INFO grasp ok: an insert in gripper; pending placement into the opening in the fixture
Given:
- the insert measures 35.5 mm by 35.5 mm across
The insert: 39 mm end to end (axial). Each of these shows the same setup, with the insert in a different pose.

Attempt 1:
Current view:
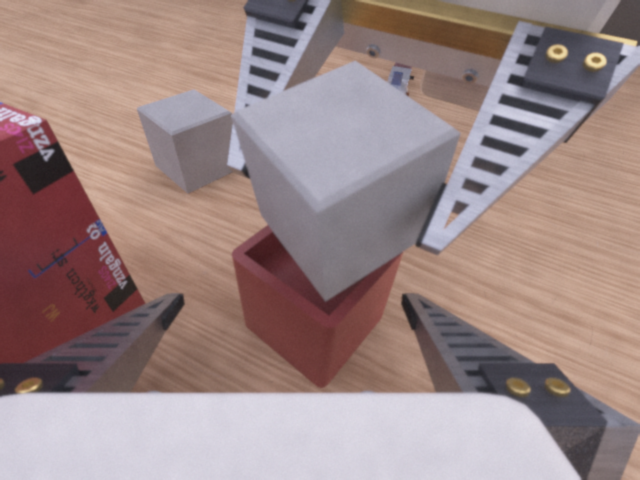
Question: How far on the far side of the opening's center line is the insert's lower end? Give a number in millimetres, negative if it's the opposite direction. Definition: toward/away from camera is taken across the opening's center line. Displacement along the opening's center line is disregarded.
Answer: -2

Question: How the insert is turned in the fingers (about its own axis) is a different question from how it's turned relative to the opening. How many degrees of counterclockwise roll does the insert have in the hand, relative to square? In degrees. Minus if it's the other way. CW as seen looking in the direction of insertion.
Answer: -28

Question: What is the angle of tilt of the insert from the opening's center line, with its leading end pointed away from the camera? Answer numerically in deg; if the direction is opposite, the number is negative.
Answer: 9

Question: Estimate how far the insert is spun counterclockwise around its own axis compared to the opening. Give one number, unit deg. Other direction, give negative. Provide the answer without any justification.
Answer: -17

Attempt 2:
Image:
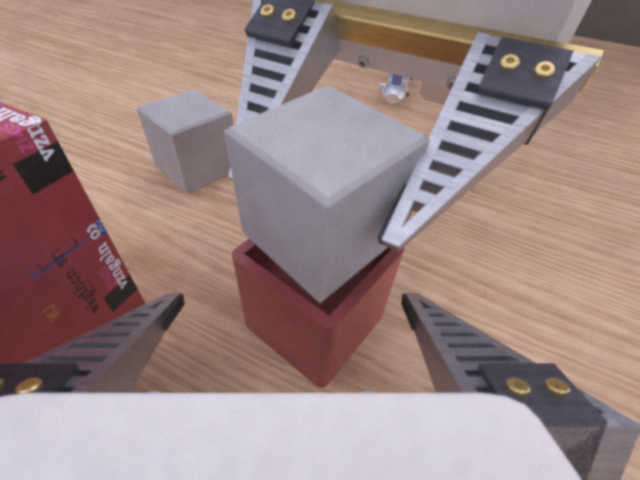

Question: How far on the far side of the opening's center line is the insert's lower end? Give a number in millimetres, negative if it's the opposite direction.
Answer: 0

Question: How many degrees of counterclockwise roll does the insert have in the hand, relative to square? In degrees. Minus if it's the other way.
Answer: -16

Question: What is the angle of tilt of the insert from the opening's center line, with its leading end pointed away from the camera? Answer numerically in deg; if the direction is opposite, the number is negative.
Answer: 3

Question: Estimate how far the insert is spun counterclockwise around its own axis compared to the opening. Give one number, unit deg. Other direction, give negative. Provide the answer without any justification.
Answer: -7

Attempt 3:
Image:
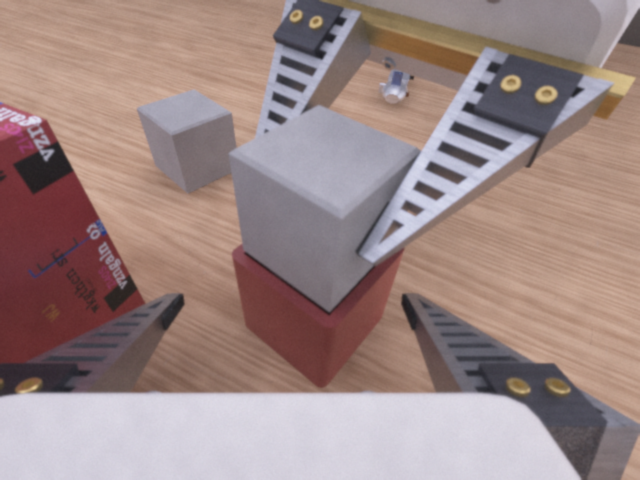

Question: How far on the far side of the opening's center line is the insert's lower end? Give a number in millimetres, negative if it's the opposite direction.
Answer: 0

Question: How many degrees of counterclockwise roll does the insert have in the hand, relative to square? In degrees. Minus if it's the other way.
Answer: 0

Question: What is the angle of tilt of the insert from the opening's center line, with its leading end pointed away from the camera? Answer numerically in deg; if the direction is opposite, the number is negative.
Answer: 0

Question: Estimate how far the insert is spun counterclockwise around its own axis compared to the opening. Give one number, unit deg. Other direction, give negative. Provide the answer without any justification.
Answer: 0

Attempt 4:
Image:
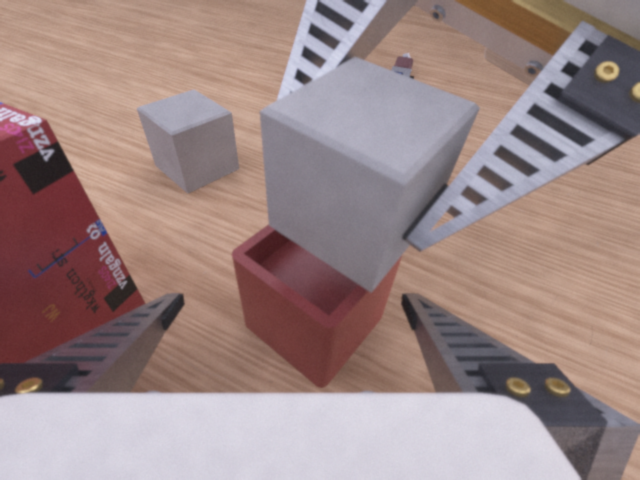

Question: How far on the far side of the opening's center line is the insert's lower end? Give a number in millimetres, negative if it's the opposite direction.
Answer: -1

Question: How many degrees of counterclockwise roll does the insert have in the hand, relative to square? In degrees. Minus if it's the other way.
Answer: 1

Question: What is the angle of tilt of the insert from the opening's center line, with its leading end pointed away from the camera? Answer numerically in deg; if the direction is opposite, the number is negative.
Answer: 4

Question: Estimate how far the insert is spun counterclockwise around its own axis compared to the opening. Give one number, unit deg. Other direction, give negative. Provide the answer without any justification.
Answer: 1

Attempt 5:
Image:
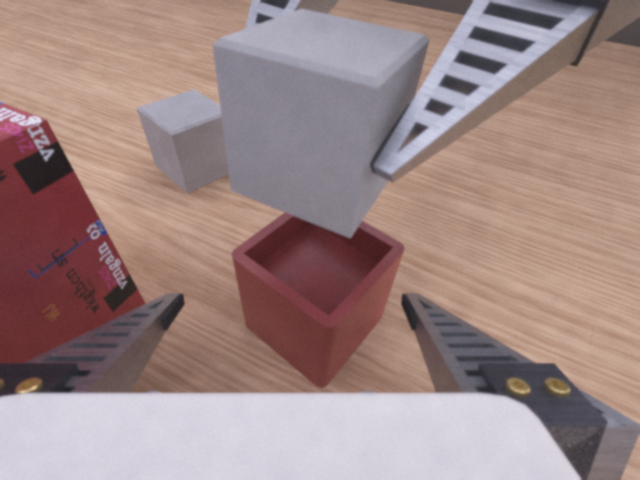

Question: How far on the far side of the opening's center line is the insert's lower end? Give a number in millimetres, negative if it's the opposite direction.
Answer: 4

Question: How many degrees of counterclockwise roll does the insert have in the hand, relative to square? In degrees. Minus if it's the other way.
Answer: 12

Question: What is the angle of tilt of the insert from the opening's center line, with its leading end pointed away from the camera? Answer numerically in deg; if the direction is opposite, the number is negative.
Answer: -2

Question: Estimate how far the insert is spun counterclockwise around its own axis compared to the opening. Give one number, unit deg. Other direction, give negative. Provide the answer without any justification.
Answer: 12

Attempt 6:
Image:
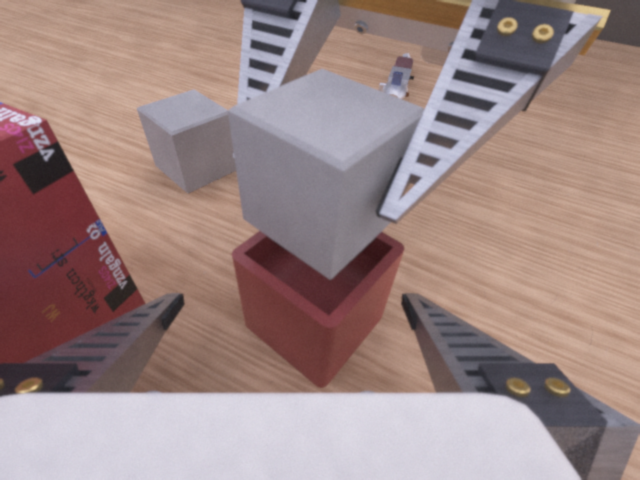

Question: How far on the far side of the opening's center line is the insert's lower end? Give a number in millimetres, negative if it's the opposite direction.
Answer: 5

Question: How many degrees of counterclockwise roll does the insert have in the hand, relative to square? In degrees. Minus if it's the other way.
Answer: -12

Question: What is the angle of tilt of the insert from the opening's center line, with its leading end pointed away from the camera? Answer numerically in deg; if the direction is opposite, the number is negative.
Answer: 0

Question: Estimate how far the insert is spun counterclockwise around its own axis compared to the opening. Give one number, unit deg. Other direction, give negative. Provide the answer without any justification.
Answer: -1

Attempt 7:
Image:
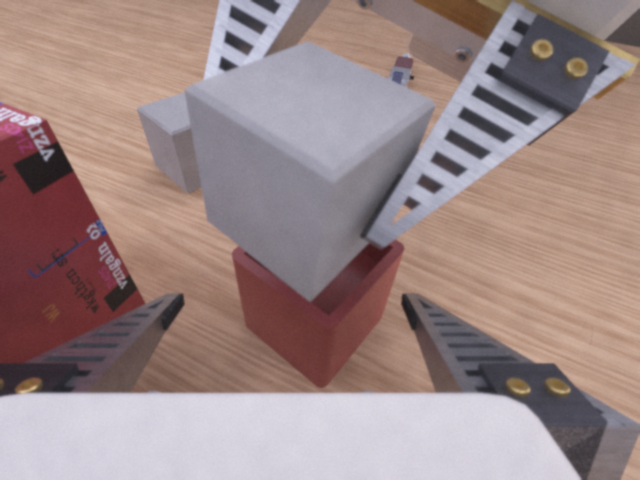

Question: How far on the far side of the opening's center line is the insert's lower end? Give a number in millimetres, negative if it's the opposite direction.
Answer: -9

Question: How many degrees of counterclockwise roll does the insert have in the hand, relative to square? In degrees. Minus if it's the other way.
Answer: -11

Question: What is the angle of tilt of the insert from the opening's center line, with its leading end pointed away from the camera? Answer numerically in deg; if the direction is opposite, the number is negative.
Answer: 3

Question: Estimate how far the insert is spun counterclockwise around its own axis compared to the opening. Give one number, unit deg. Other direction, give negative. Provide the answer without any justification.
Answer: 0

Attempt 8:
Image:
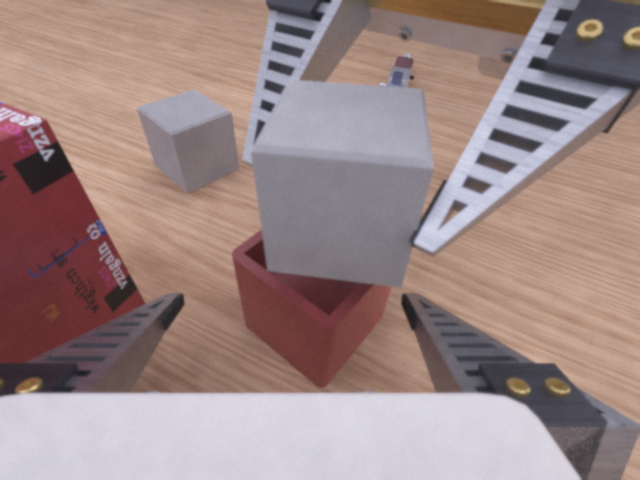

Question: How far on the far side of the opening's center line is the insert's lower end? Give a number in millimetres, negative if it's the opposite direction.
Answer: -5

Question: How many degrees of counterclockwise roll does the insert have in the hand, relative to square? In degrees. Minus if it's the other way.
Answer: 29

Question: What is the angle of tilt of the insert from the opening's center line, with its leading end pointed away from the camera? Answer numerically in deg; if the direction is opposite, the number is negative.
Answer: -2

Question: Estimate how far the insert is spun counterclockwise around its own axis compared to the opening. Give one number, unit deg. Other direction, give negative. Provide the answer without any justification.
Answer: 30
